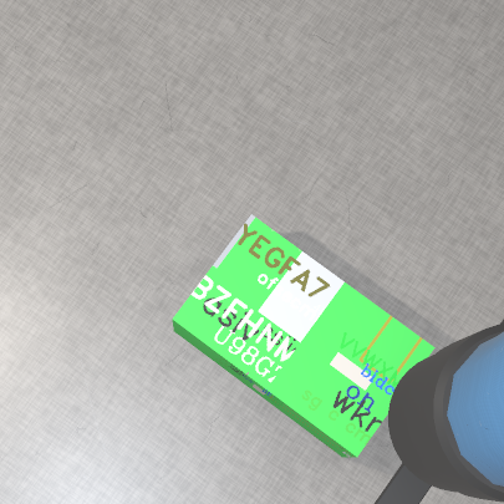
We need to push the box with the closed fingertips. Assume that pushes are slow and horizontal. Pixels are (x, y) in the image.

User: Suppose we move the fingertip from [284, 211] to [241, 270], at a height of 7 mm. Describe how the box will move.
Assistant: It slides, and turns counterclockwise by about 25° (seen from above).
